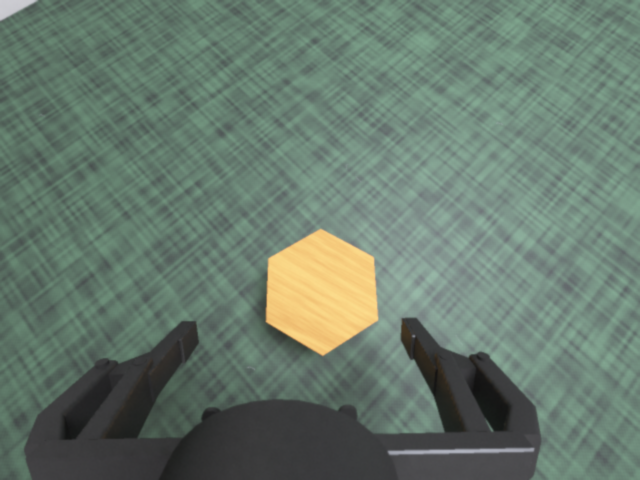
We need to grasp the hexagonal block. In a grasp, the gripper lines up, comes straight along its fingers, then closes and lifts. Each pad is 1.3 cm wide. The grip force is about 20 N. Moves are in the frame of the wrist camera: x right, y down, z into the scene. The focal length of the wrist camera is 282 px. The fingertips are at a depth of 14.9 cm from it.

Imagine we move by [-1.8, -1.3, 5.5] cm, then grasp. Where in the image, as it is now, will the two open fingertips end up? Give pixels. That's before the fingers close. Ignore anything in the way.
[206, 289] and [354, 287]

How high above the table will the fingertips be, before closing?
1.3 cm

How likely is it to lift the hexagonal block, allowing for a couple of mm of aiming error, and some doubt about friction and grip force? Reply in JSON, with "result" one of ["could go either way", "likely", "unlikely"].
{"result": "unlikely"}

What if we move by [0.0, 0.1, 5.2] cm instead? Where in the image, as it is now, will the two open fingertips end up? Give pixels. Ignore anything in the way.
[229, 309] and [379, 307]

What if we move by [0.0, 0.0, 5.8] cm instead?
[232, 306] and [378, 303]
